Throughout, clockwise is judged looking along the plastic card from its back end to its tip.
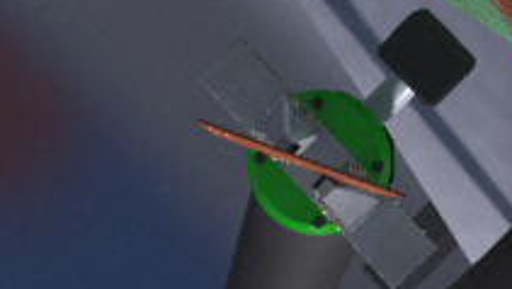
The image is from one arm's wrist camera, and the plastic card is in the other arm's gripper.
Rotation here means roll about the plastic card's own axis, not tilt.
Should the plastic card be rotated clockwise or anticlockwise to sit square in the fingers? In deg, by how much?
27 deg anticlockwise
